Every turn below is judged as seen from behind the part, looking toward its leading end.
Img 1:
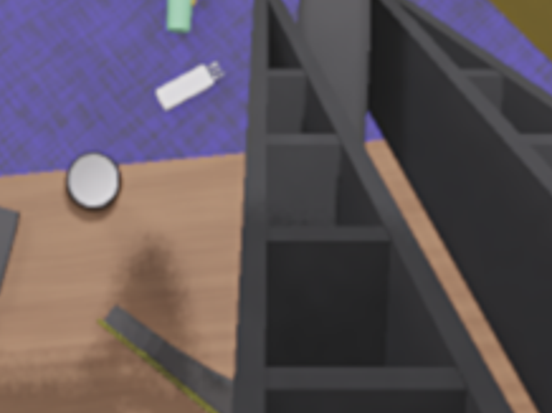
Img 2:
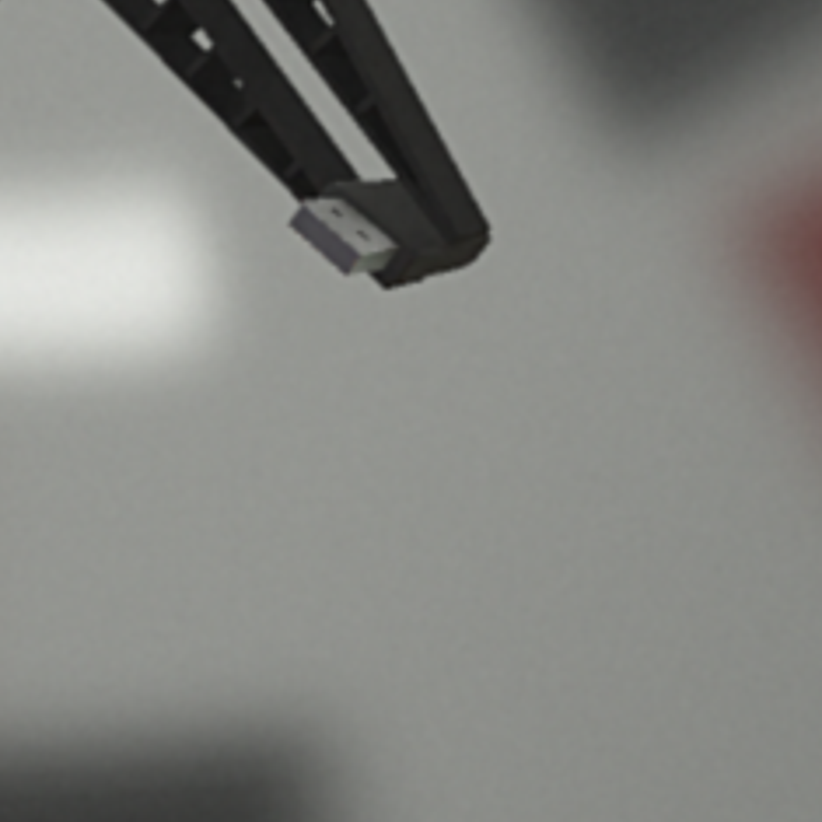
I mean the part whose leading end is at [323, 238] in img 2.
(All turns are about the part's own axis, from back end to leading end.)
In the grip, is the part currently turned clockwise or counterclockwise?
Clockwise
